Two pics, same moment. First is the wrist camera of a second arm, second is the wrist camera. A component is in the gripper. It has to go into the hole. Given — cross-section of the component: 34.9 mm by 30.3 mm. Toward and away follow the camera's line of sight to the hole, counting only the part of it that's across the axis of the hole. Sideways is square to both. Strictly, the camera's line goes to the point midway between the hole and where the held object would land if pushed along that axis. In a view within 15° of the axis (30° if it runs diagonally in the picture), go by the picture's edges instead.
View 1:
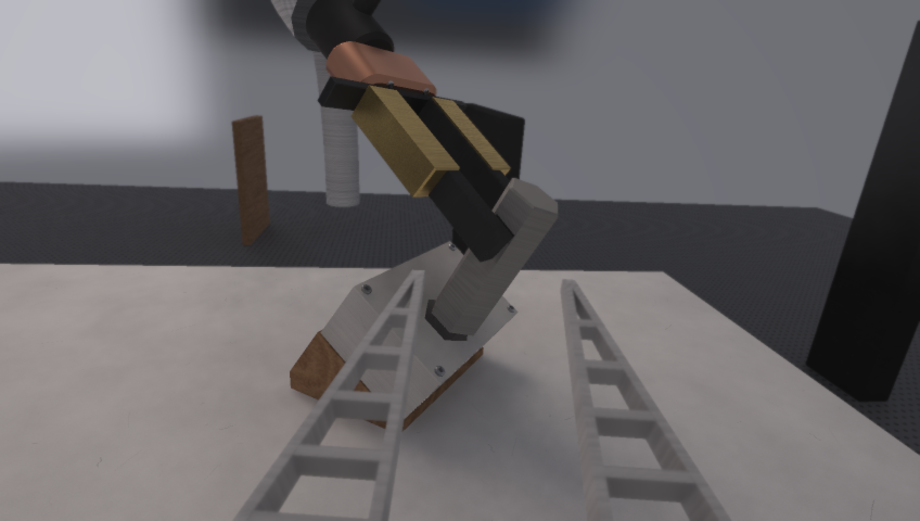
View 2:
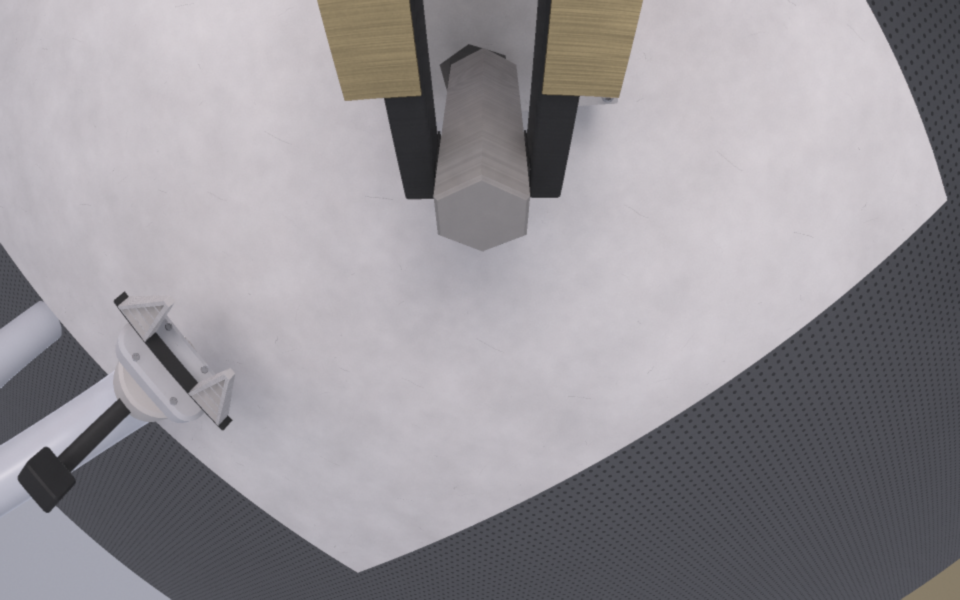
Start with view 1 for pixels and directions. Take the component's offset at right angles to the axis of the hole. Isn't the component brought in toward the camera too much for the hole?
No
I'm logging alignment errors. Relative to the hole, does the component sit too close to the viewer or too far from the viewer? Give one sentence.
It sits too far from the viewer.
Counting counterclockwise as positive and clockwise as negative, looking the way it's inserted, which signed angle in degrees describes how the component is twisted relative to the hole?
-8.9°
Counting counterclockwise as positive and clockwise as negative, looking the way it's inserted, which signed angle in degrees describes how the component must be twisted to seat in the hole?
8.9°
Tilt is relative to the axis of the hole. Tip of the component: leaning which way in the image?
Right
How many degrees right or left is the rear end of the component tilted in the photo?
7.7° left.
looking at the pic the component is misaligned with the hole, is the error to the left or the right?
to the right
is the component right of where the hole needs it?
yes
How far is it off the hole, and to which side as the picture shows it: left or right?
2.2 mm to the right
